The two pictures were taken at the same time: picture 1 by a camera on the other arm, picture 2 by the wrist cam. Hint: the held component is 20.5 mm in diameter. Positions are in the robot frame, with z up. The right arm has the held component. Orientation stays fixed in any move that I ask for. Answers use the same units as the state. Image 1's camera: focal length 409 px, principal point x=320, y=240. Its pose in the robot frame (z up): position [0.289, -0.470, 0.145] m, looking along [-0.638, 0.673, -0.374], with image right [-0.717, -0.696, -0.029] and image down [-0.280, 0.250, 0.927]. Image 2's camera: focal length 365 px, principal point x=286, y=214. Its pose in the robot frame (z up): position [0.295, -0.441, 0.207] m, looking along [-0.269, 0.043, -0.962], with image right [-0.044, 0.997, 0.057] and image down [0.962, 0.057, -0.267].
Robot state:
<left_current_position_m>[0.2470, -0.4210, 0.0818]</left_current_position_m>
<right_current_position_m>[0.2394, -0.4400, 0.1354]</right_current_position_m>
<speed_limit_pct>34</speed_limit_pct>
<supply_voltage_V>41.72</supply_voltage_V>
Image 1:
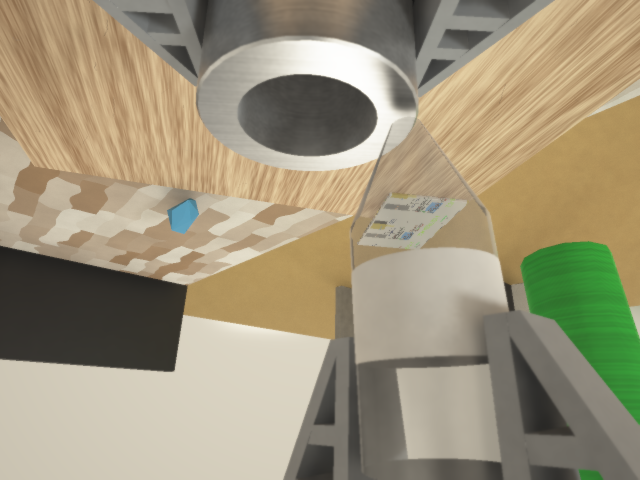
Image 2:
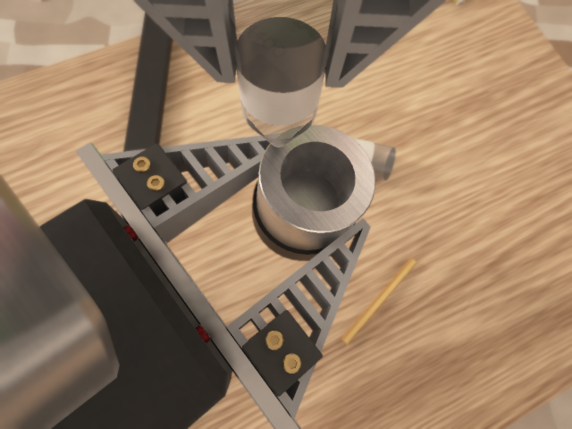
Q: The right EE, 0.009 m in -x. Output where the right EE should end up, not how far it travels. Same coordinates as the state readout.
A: [0.2304, -0.4400, 0.1354]
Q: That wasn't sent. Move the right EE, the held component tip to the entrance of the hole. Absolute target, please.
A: [0.2495, -0.4268, 0.1330]
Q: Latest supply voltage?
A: 41.72 V
